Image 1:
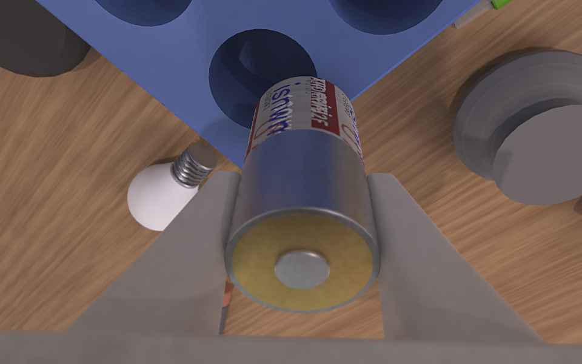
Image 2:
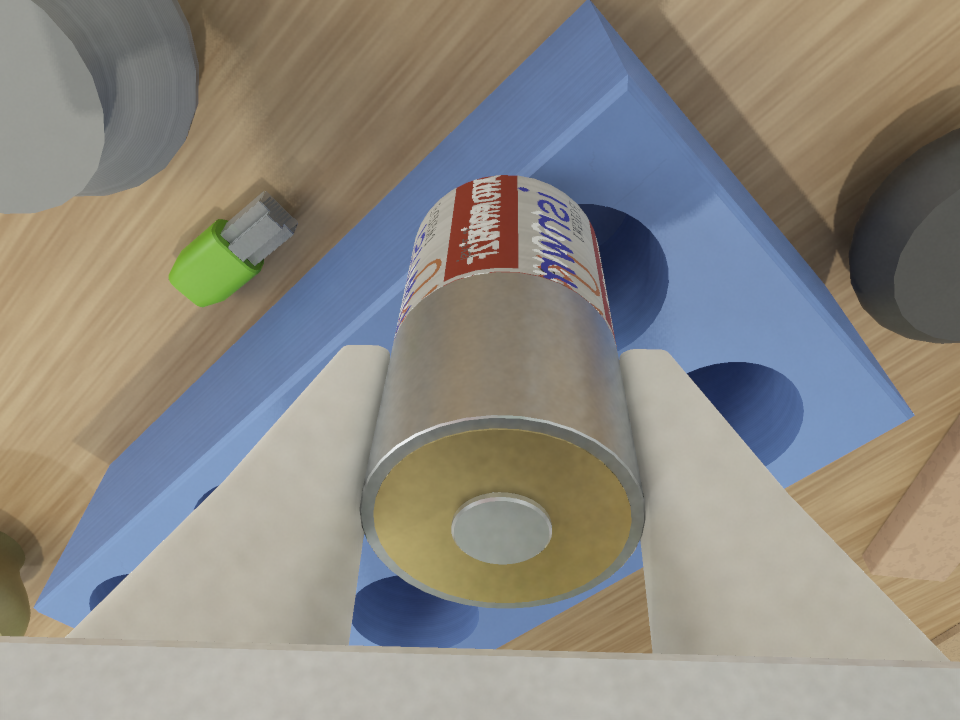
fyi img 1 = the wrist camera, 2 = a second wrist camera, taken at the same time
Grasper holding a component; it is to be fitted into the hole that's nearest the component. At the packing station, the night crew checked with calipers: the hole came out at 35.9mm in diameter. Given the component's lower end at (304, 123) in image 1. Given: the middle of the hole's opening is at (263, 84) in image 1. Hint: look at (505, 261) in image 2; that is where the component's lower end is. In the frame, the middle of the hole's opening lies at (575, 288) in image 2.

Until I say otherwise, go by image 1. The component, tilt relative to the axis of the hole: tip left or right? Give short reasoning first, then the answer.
Tip at (304, 123)
50 mm back along its center line: (302, 230)
If it were straight, that would be at (294, 230)
The difference has a component of 7.8 px right
At about 4.3 px/mm, that's 7.8 / 4.3 = 1.8 mm
Its back end leans asin(1.8 / 50) = 2° that way, so its tip points left
Answer: left
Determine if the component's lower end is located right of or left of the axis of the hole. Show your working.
Tip at (304, 123), hole at (263, 84)
Gap along the axis ≈ 6.9 mm
Pushed straight in, it lands at (305, 113)
Its miss has a component of 46.5 px right
Scale that way ≈ 3.01 px/mm
Offset = 46.5 / 3.01 = 15.4 mm
Answer: right
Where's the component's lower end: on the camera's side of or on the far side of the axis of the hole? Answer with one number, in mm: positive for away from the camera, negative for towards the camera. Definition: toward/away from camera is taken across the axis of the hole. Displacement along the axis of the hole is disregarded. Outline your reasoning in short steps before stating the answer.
Image 1: tip at (304, 123), hole at (263, 84)
Image 2: tip at (505, 261), hole at (575, 288)
Let g be the gap along the axis, d the offset away from image 1's camera, and s the offset to the right in image 1
s ≈ 15.5 mm
In image 1 it looks 8.0 mm out along the axis: 0.43 g + 0.89 d - 0.11 s = 8.0
In image 2 it looks -7.4 mm out along the axis: 0.54 g - 0.78 d - 0.33 s = -7.4
Solving: g = 6.8 mm, d = 7.6 mm
Answer: 7.6
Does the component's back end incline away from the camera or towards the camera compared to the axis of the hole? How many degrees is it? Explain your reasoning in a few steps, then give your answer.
Tip at (304, 123)
50 mm back along its center line: (302, 230)
If it were straight, that would be at (294, 230)
The difference has a component of 1.3 px towards the camera
At about 3.13 px/mm, that's 1.3 / 3.13 = 0.4 mm
Its back end leans asin(0.4 / 50) = 0° that way
Answer: 0 degrees
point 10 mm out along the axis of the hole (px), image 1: (259, 98)
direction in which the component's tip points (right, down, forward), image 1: [0.03, -0.60, 0.80]
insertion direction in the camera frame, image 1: [0.07, -0.60, 0.79]
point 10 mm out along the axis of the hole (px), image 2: (581, 317)
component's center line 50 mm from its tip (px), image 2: (502, 458)
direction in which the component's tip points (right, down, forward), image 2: [0.03, -0.60, 0.80]
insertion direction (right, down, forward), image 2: [0.00, -0.60, 0.80]
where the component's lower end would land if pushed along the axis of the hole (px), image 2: (504, 242)
